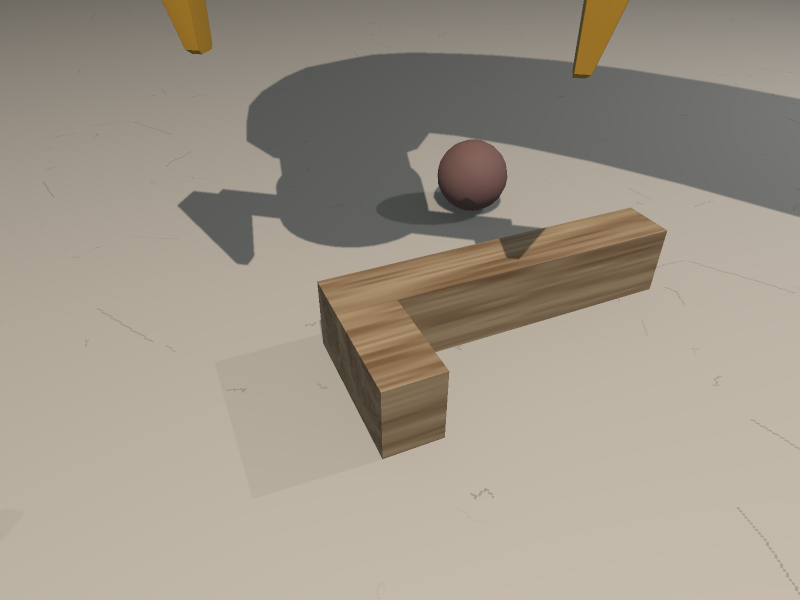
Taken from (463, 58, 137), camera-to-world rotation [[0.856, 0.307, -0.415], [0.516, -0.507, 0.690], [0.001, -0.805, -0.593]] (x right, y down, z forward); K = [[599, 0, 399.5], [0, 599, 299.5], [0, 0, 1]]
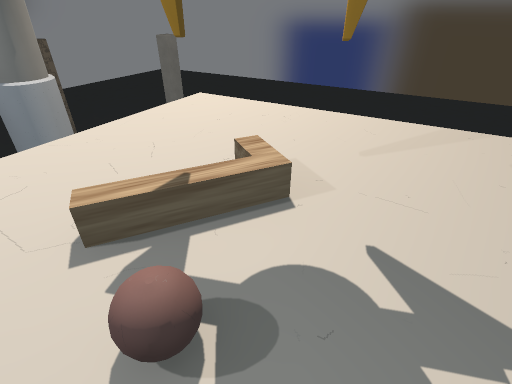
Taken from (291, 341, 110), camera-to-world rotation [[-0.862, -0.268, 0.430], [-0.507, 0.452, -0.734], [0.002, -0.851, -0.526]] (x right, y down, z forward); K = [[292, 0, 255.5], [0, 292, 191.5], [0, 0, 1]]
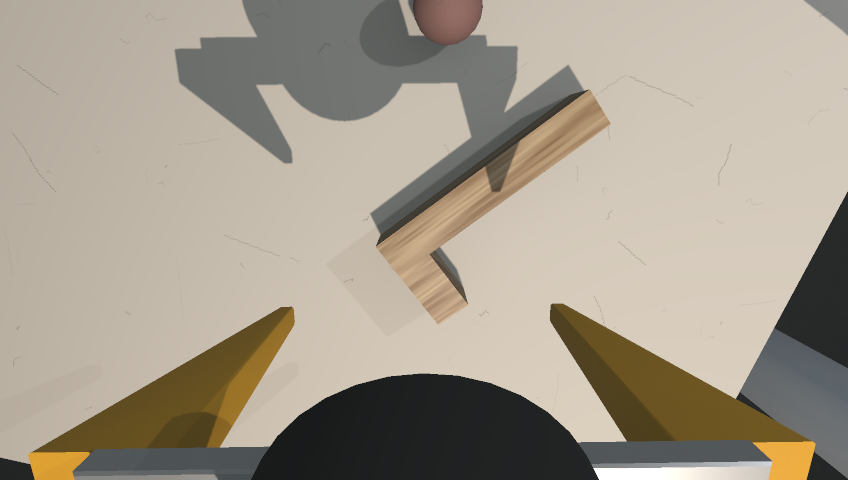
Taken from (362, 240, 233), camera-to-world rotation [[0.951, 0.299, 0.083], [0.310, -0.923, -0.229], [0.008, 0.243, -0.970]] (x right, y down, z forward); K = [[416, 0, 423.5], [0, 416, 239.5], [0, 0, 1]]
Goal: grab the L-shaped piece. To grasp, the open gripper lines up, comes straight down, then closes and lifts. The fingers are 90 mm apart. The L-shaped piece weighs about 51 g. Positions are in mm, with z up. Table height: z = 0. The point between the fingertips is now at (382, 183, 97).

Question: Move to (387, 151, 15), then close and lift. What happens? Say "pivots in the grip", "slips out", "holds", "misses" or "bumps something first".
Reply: slips out

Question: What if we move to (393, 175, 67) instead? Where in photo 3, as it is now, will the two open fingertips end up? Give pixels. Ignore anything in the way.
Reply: (336, 308) and (545, 306)

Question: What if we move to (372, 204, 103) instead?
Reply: (276, 256) and (553, 253)

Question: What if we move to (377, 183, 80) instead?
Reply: (295, 293) and (525, 290)

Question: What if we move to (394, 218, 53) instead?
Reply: (370, 208) and (575, 206)

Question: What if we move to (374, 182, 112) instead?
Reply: (255, 328) and (539, 325)

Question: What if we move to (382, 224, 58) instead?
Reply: (345, 190) and (558, 187)

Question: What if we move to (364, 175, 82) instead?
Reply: (255, 304) and (487, 301)
